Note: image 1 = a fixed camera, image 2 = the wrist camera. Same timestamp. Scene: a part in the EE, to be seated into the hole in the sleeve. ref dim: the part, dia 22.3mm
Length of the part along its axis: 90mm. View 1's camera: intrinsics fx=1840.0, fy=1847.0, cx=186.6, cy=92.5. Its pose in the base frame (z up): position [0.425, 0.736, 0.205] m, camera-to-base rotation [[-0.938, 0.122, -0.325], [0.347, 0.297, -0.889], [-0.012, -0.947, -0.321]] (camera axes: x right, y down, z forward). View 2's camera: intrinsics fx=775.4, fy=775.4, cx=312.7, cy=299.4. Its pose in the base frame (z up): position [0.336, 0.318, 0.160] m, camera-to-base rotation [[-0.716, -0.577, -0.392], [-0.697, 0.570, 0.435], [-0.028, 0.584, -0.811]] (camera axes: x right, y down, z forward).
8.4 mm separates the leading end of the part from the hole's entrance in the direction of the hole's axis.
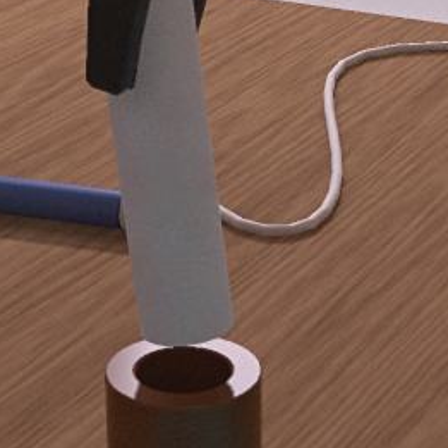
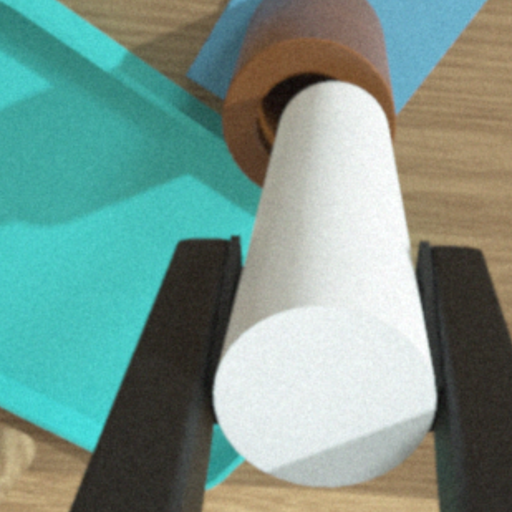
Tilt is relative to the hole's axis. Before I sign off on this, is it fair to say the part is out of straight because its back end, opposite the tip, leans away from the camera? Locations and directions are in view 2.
No
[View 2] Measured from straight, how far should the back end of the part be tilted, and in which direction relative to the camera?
7°, away from the camera
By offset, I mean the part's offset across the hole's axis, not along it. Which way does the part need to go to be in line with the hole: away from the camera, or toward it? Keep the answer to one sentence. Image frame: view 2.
It needs to go away from the camera.
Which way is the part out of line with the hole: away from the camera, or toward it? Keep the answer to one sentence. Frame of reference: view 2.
It is out of line toward the camera.
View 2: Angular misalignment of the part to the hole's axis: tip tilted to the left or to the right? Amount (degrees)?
1° right
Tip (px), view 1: x=187, y=326
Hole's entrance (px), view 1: x=183, y=369
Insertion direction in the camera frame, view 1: [0.01, 0.95, 0.32]
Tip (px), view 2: x=333, y=137
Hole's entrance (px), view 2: x=308, y=126
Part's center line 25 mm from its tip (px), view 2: x=331, y=180
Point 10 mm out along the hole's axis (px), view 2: x=307, y=146
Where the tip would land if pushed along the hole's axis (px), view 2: x=333, y=120
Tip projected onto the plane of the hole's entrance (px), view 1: x=187, y=358
